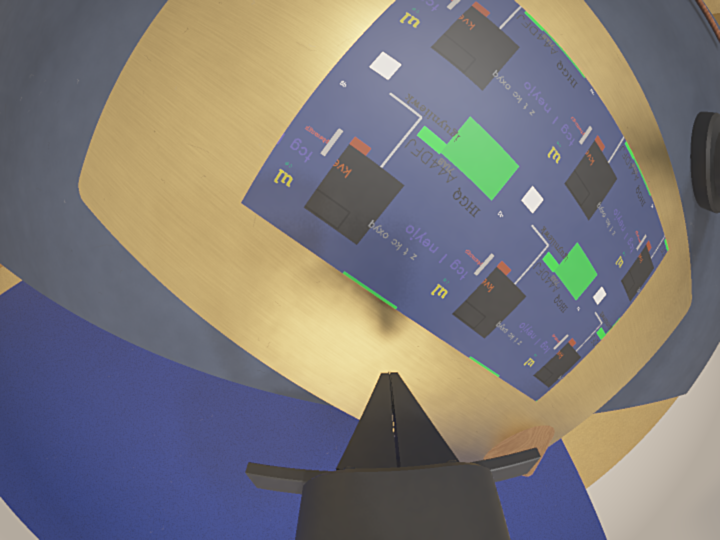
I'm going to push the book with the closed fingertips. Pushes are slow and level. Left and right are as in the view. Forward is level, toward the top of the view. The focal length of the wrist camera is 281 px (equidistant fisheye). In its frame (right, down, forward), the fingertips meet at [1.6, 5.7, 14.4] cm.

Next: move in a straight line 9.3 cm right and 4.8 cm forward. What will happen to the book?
It slides, and turns counterclockwise by about 30° (seen from above).
